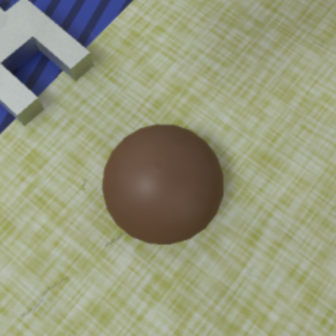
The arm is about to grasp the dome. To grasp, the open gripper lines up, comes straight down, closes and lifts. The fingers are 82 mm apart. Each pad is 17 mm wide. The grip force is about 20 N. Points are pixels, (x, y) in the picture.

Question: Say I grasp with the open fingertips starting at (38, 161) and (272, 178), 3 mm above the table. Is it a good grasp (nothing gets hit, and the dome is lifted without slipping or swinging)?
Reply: Yes
